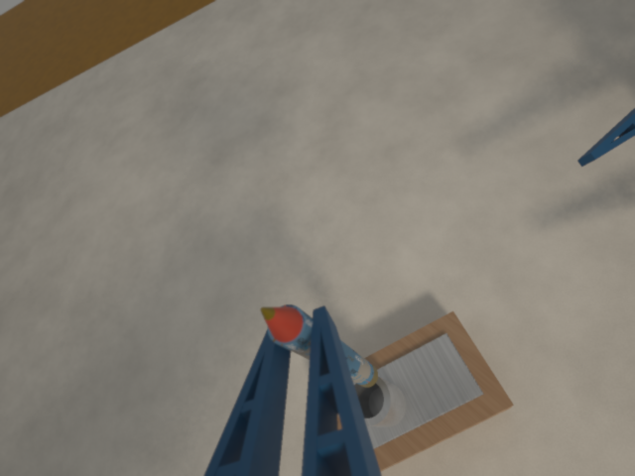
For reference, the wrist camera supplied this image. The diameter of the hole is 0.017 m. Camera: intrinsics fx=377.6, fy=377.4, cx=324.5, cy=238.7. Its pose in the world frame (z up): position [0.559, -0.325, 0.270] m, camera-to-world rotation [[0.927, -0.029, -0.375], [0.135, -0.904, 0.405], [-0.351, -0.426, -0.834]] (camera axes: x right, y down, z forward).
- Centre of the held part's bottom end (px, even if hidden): (367, 375)
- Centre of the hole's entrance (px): (366, 398)
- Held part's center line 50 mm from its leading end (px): (335, 355)
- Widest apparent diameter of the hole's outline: 39 px
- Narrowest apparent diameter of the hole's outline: 35 px
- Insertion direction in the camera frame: [0.35, 0.43, 0.83]
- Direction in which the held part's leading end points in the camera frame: [0.32, 0.44, 0.84]
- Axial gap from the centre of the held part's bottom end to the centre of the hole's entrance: 13 mm
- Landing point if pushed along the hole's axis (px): (374, 378)
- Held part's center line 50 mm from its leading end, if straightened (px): (329, 357)

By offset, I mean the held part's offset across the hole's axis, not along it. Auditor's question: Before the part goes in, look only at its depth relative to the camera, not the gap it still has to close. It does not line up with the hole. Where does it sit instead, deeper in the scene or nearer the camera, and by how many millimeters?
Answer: Nearer the camera, 1 mm

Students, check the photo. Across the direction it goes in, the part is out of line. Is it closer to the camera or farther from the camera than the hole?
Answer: Closer

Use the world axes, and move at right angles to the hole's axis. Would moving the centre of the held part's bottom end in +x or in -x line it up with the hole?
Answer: -x

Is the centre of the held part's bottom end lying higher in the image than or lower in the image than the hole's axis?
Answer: Higher

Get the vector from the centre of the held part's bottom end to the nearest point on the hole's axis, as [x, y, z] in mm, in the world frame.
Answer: [-3.1, -9.4, 0.0]

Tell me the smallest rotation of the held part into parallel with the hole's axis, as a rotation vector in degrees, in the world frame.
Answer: [1, -2, 0]

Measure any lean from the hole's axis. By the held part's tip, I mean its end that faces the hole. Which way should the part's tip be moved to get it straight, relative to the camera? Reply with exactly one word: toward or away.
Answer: toward

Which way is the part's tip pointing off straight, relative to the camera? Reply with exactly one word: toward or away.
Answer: away

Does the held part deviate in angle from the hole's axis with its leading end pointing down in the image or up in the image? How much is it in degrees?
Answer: Down, 1°
